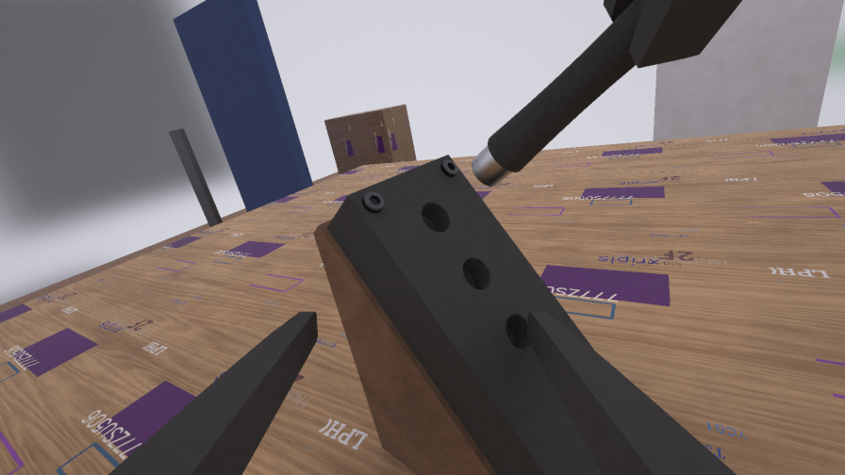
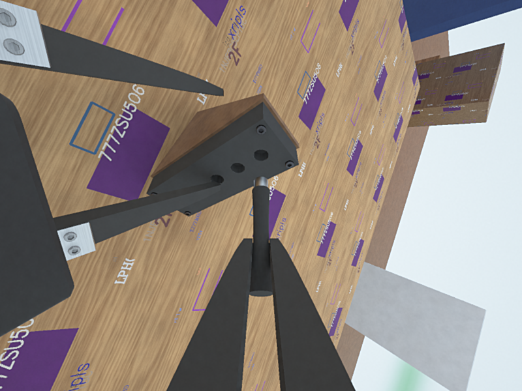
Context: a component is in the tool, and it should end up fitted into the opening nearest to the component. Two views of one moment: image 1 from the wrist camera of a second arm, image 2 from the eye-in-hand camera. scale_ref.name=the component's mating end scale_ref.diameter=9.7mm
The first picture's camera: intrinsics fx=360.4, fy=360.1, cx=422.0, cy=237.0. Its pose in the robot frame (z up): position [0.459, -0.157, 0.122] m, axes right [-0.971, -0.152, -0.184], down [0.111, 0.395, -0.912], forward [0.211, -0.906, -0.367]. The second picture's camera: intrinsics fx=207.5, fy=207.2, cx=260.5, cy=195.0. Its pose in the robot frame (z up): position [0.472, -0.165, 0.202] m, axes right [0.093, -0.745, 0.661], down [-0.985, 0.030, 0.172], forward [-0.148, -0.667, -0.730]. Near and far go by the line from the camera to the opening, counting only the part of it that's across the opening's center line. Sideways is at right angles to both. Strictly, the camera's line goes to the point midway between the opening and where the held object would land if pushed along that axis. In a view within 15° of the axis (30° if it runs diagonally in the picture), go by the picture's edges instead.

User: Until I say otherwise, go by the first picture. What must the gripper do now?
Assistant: It's lined up and straight, so guide it straight in.
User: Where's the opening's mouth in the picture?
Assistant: [436, 217]
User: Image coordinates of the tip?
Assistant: [485, 172]
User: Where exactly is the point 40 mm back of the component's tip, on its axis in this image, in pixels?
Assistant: [613, 54]
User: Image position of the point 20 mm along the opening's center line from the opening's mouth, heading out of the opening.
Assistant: [472, 184]
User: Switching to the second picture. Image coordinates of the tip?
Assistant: [261, 181]
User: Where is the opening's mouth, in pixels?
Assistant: [261, 155]
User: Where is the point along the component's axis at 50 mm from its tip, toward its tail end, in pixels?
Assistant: [261, 252]
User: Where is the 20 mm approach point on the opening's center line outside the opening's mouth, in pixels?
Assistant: [261, 174]
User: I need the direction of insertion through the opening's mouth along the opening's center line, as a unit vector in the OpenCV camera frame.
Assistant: [0.00, -0.79, 0.61]
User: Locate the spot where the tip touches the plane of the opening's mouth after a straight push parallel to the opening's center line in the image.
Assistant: [261, 155]
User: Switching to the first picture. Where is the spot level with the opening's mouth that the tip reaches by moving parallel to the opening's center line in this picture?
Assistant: [436, 217]
